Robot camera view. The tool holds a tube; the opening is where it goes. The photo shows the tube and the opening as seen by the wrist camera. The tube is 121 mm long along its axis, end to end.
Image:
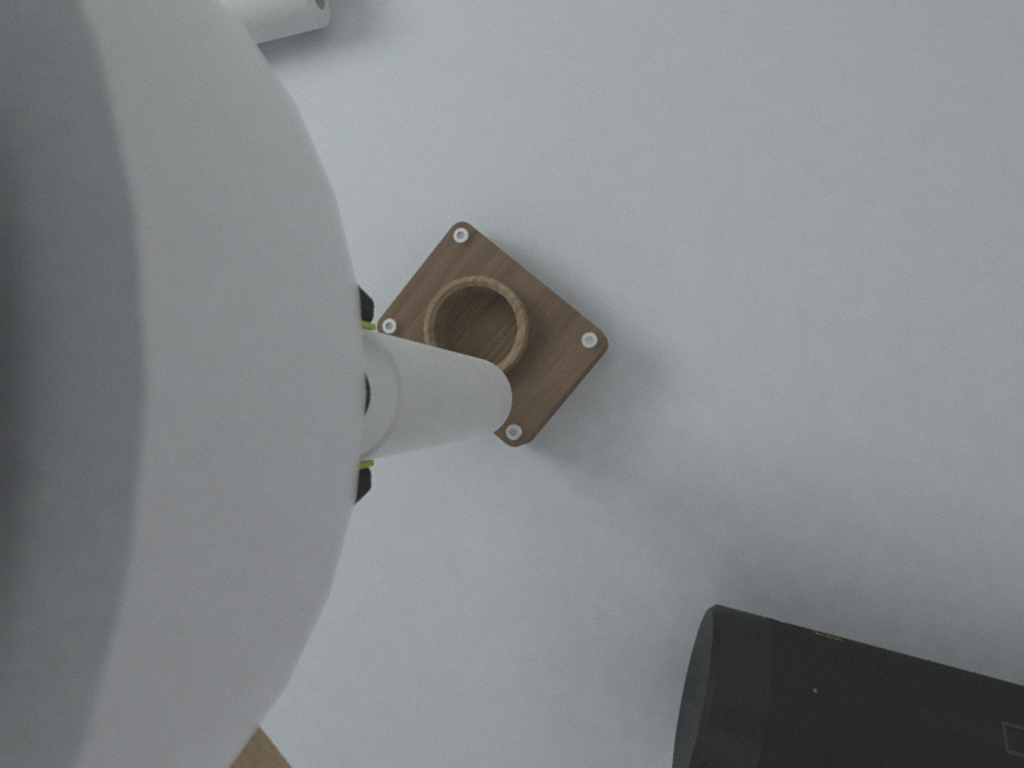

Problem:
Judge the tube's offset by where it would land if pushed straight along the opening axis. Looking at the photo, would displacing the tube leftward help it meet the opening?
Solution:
Yes
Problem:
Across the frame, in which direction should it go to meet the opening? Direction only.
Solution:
left
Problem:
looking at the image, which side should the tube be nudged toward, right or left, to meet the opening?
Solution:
left
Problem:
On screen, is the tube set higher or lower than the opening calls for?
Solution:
lower
